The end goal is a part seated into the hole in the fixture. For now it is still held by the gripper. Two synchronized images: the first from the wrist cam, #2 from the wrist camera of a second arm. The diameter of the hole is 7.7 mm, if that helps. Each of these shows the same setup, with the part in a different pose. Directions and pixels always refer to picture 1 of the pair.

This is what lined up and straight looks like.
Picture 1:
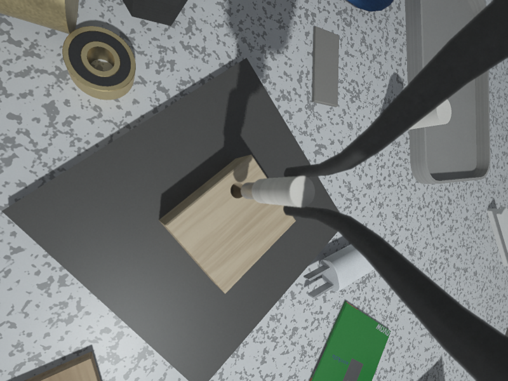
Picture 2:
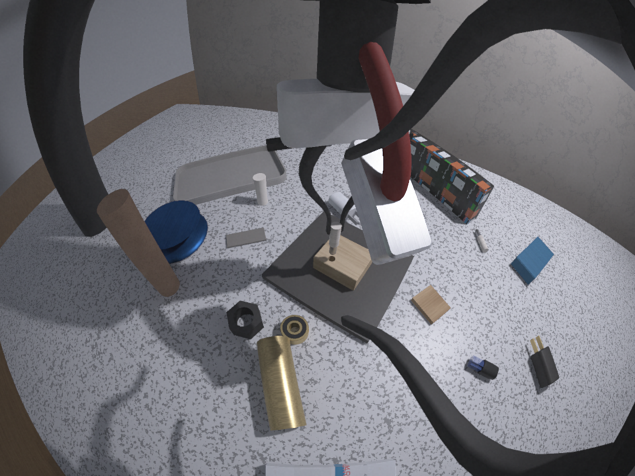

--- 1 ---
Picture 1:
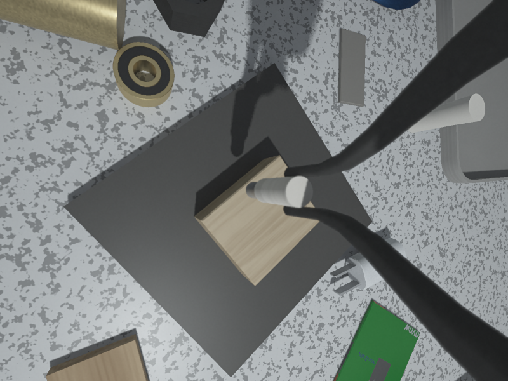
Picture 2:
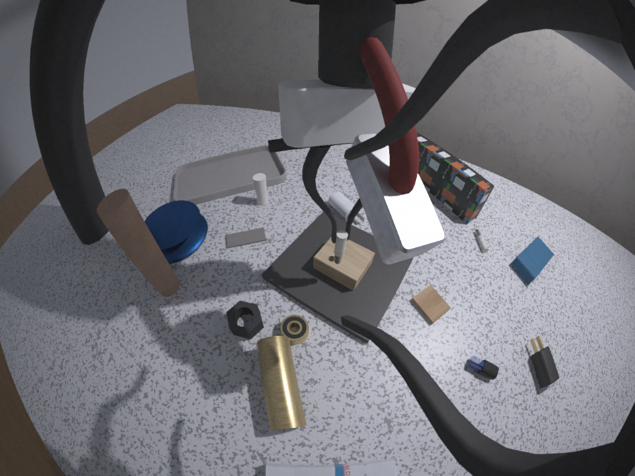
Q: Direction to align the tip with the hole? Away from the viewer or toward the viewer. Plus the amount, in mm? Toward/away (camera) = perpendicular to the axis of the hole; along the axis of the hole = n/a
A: away, 12.4 mm
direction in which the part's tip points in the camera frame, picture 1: [-0.38, -0.02, 0.92]

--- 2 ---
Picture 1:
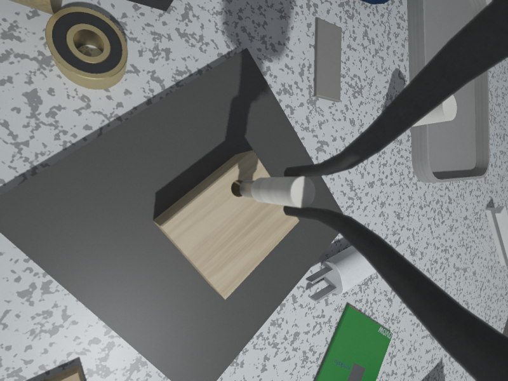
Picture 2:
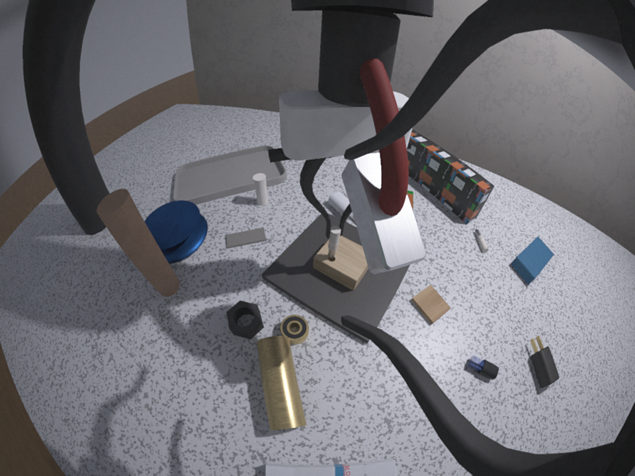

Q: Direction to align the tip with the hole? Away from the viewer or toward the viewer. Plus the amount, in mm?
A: toward, 2.4 mm
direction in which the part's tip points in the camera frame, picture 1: [-0.48, -0.04, 0.87]
